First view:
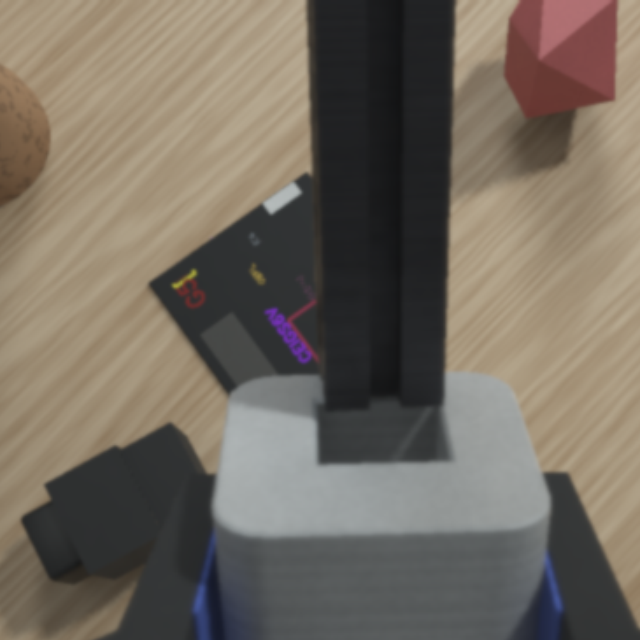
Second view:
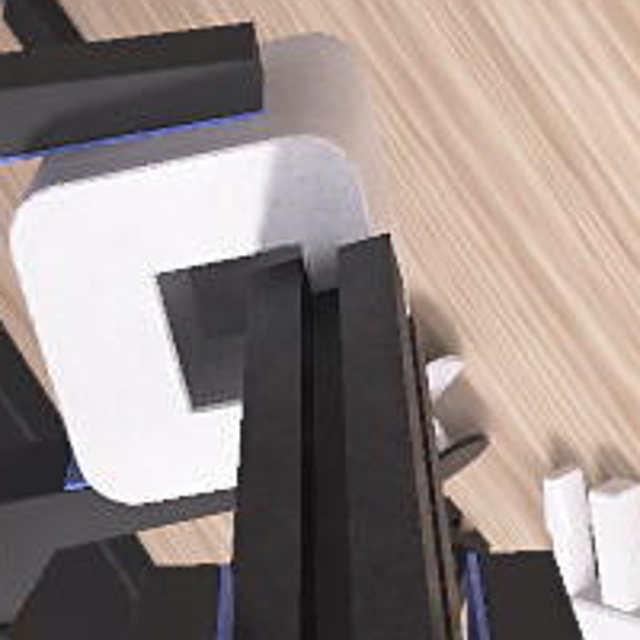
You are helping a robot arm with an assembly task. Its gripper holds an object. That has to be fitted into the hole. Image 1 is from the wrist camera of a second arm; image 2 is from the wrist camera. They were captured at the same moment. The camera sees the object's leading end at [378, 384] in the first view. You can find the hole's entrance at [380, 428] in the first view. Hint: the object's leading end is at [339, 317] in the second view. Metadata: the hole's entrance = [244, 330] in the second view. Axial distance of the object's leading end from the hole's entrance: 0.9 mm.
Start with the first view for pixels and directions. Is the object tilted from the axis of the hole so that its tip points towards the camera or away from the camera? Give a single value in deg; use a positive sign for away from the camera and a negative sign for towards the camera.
-2
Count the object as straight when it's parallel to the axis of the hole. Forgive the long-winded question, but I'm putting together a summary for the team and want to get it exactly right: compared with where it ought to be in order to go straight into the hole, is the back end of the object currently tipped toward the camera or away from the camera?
Away
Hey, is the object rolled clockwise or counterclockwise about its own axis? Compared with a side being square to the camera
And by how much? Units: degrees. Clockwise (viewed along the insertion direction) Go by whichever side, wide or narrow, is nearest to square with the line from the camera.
counterclockwise, 6°
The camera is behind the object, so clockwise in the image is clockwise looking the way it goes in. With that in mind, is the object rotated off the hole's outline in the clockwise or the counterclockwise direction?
It's rotated off in the counterclockwise direction.
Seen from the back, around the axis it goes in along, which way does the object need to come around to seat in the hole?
Clockwise
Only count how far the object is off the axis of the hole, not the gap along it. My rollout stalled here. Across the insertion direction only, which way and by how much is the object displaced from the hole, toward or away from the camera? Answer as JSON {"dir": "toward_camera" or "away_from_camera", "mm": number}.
{"dir": "away_from_camera", "mm": 10.3}
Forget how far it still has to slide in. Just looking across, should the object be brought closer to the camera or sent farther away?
closer
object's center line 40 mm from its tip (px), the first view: [377, 61]
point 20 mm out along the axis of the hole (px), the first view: [380, 274]
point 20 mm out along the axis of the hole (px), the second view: [231, 407]
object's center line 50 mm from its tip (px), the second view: [348, 535]
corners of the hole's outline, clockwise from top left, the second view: [154, 275], [300, 245], [333, 383], [191, 410]
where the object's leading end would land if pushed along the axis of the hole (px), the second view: [339, 313]
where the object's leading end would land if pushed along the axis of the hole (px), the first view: [378, 390]
